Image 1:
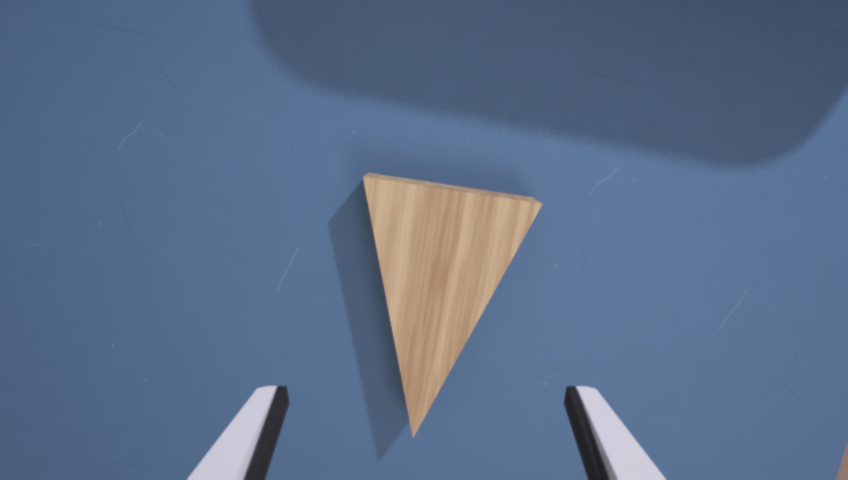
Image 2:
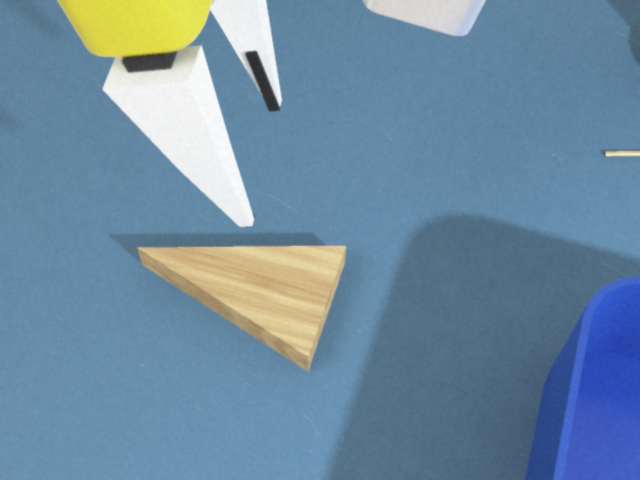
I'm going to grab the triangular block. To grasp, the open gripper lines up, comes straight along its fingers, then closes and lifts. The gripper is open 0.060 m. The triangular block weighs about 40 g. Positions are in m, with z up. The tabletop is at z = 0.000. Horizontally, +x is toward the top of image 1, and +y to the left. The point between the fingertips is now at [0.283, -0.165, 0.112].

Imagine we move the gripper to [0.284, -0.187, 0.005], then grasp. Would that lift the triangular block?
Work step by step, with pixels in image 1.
Open fingertips: [406, 262] and [547, 262]
Their height above the table: 0.005 m
Way in: a finger hits the triangular block at [401, 284].
Answer: No

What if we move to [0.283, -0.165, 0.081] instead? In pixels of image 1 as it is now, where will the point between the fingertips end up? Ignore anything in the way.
[426, 335]

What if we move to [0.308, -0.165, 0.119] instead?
[426, 298]
